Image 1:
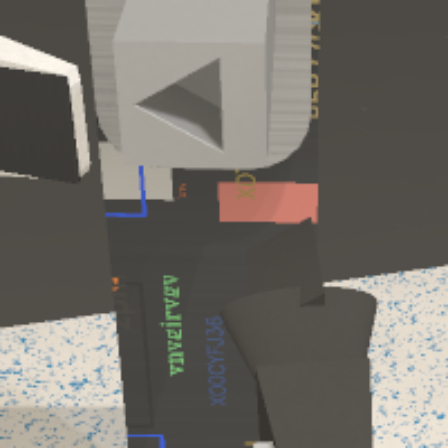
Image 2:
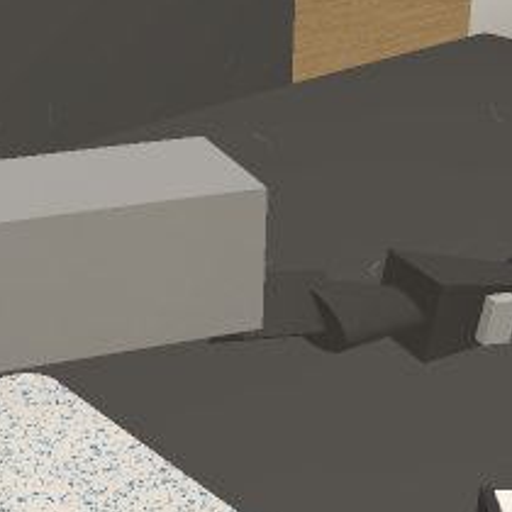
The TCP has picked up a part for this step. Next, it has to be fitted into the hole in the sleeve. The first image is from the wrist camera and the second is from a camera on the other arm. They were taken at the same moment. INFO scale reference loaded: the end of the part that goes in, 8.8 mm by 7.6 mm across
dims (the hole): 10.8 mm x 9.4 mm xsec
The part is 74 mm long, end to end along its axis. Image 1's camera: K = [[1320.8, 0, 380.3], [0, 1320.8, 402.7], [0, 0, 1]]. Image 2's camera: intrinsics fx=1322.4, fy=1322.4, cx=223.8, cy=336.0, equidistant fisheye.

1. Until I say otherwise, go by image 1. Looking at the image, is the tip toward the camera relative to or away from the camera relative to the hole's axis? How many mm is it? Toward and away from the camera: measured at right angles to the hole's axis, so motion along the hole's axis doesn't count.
14.4 mm away
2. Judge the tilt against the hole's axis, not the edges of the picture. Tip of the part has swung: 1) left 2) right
1
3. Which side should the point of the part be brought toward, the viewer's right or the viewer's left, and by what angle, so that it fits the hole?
The viewer's right, 7°
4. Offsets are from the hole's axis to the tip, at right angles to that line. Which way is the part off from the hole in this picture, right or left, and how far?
Right, 12.5 mm
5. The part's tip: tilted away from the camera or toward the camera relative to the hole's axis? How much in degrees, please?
7° toward
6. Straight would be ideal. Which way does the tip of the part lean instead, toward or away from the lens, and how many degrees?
Toward the lens, 7°
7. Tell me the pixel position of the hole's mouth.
[192, 106]
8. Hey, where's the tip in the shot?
[289, 247]
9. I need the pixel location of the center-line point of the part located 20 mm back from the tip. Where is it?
[307, 360]
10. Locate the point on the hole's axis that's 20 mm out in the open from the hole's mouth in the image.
[178, 185]
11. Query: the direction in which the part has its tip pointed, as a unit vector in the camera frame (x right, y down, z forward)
[-0.14, -0.68, 0.72]
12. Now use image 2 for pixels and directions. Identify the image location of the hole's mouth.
[231, 229]
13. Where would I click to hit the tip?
[222, 319]
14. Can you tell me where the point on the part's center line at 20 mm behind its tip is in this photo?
[365, 308]
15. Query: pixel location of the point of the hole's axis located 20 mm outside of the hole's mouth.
[404, 206]
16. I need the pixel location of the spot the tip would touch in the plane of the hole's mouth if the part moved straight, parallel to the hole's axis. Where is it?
[191, 324]
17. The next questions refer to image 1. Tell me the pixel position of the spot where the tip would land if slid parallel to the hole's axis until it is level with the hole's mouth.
[290, 232]
